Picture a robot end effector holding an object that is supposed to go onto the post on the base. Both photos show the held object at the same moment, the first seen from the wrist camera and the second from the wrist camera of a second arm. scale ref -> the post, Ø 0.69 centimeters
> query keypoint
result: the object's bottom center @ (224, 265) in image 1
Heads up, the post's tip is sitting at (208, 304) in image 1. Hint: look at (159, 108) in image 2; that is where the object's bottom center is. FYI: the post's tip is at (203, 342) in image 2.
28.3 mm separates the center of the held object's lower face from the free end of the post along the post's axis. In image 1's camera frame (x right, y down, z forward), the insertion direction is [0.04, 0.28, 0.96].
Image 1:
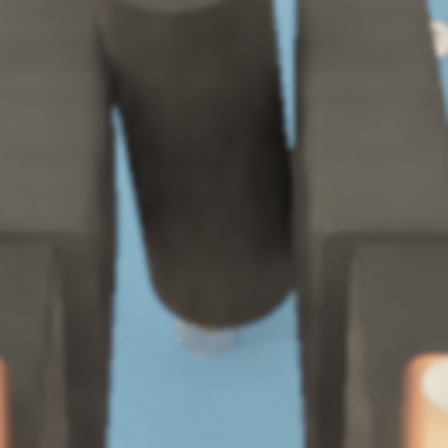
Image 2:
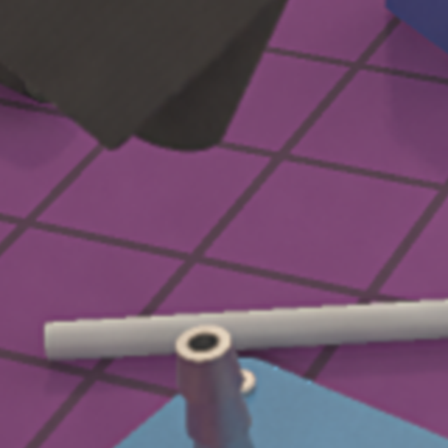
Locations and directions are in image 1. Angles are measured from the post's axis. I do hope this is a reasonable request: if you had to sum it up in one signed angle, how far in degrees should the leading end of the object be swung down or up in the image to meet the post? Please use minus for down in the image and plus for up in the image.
+28°
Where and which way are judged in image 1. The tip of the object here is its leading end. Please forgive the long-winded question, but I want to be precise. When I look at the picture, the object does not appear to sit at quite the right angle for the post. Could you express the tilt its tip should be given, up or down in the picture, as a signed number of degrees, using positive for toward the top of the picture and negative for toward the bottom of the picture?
+28°
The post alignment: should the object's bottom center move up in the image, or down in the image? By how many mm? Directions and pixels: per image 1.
Down, 0.6 mm
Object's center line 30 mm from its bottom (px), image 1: (189, 27)
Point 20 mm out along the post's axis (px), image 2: (172, 176)
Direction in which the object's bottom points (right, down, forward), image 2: [-0.46, 0.68, 0.57]
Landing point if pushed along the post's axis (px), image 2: (205, 350)
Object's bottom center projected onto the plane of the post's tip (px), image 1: (222, 298)
